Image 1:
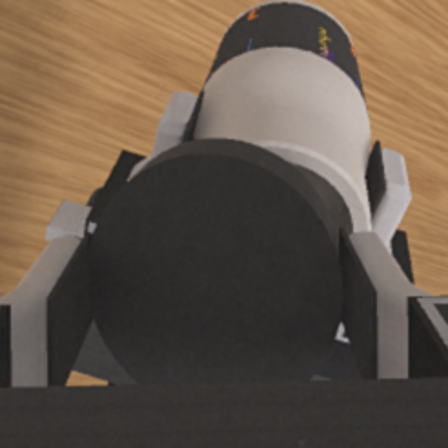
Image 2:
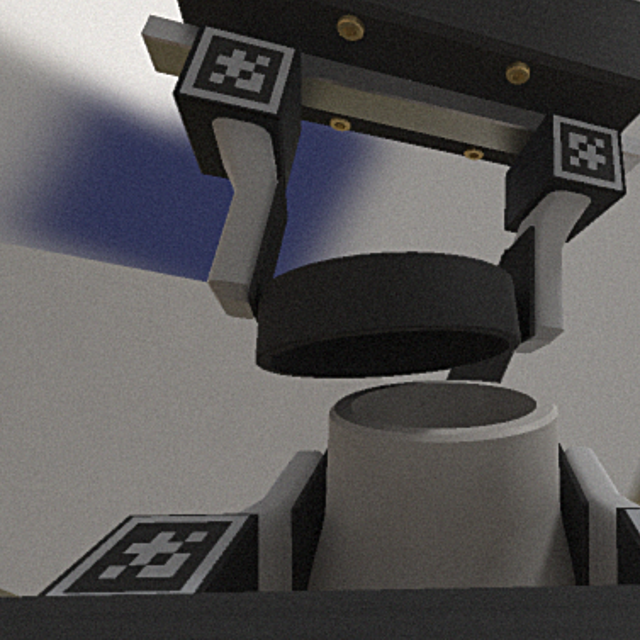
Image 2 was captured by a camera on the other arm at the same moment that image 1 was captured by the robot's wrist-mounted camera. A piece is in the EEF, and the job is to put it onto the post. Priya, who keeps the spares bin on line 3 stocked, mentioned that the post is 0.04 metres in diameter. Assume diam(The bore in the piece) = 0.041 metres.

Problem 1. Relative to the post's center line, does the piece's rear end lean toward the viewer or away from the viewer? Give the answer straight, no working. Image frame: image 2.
away
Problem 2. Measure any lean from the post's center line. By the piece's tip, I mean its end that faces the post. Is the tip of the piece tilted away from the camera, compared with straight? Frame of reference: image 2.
No
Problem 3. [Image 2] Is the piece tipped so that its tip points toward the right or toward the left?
Its tip points toward the right.
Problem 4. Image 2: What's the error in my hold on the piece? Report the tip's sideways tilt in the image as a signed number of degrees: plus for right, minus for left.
4°
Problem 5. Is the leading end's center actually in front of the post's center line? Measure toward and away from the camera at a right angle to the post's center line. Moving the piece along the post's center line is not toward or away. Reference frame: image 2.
yes
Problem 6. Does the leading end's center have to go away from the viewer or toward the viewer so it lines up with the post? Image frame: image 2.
away
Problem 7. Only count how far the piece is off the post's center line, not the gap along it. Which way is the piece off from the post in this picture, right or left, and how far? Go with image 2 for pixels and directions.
Left, 9.1 mm
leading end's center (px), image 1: (221, 254)
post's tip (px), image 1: (271, 227)
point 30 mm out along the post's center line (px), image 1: (259, 370)
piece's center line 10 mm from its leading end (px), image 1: (211, 281)
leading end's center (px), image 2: (393, 358)
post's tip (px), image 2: (444, 401)
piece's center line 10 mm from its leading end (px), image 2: (391, 303)
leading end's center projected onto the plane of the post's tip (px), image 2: (393, 404)
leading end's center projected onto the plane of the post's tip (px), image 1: (226, 224)
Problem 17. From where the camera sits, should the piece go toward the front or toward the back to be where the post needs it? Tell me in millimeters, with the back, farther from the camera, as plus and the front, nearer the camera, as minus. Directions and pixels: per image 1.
-1.4 mm
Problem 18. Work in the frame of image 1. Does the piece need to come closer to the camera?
Yes.
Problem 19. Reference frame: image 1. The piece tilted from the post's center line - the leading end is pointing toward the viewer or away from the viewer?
away
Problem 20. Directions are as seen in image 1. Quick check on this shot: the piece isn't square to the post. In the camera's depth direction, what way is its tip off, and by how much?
Away from the camera, 18°
